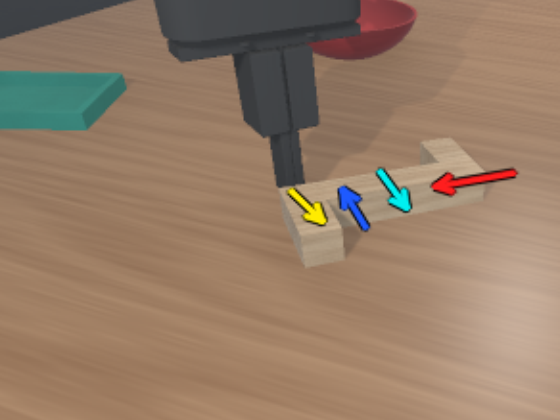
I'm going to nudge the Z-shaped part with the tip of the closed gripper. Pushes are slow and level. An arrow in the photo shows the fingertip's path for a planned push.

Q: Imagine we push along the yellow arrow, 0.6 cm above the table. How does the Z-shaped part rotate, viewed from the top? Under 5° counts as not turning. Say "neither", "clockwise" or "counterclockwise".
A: counterclockwise
